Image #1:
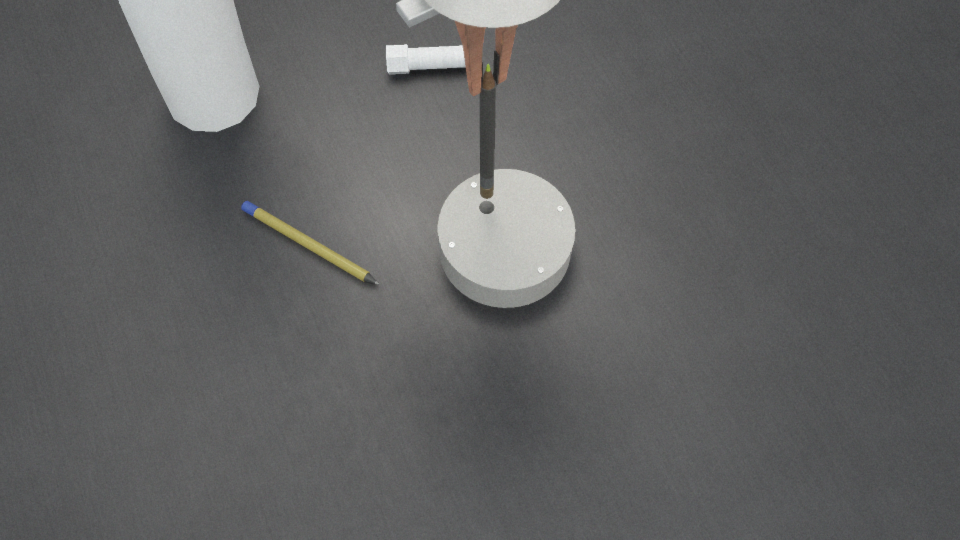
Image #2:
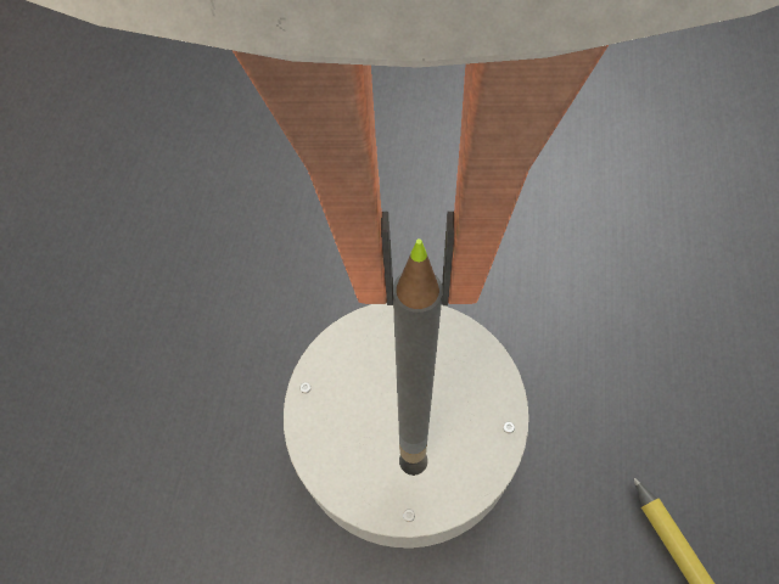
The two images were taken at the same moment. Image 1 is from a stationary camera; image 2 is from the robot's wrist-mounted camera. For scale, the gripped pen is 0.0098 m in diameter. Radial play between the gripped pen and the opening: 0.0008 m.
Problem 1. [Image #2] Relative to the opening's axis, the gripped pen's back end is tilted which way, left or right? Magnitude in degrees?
0.6° right
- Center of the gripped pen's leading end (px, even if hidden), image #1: [486, 193]
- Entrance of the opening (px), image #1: [486, 207]
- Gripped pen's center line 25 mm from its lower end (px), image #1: [486, 174]
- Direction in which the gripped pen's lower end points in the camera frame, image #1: [0.01, 0.42, 0.91]
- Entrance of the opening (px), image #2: [413, 460]
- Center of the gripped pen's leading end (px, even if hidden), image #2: [413, 450]
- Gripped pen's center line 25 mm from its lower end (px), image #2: [413, 431]
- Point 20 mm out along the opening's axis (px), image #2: [413, 447]
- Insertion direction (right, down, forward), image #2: [0.03, 0.47, 0.88]
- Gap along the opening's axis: 18.6 mm
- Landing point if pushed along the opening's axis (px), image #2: [413, 462]
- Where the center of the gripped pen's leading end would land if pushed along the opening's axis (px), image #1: [486, 206]
